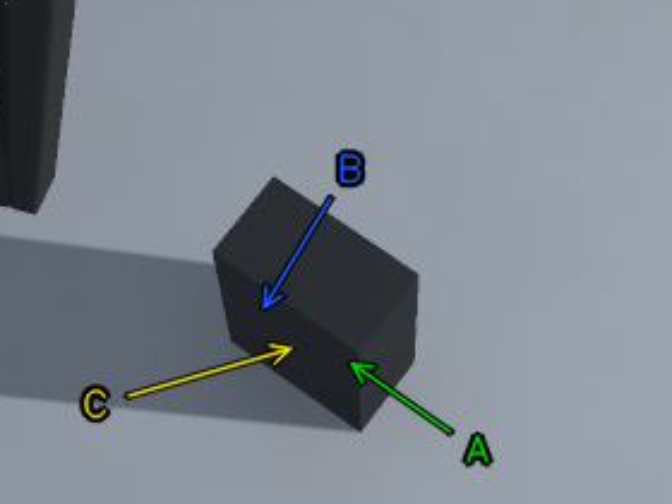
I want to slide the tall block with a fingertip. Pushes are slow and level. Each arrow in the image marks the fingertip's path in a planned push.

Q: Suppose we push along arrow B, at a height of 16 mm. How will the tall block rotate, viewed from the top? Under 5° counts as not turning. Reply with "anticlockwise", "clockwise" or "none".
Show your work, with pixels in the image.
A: The push goes from (330, 198) to (264, 307).
In the image, it goes mostly down.
The center of mass is at (319, 309). Projected to the push's height, it's at (321, 336).
The push's line passes left of the center of mass.
Pushing down, left of the center of mass, turns it counterclockwise.
Answer: anticlockwise
